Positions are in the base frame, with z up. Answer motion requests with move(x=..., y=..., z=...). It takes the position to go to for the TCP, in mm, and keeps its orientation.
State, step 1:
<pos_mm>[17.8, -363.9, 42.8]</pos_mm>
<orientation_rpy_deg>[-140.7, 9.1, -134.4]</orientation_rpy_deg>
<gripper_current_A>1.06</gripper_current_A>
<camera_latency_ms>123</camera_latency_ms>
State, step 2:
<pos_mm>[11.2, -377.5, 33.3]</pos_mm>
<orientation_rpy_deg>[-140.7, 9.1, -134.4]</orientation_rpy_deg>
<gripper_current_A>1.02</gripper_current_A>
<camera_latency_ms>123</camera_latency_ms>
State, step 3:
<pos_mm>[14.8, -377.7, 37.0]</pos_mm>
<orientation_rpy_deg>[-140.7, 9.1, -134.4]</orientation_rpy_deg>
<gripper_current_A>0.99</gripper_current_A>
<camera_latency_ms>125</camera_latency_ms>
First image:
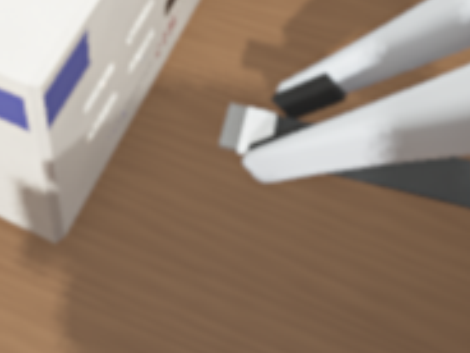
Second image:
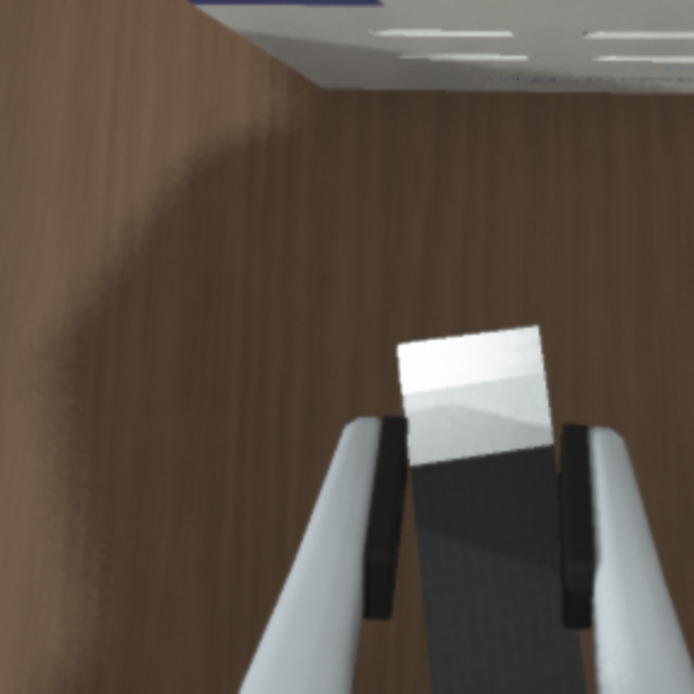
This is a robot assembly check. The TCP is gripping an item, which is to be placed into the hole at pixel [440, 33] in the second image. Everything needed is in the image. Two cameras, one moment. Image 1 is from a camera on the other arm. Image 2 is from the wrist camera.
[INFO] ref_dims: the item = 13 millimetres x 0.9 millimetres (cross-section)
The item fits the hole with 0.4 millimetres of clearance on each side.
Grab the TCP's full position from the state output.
[14.8, -377.7, 37.0]
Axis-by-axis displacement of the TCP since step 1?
[-3.0, -13.8, -5.8]
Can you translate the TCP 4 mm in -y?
move(x=14.8, y=-381.7, z=37.0)
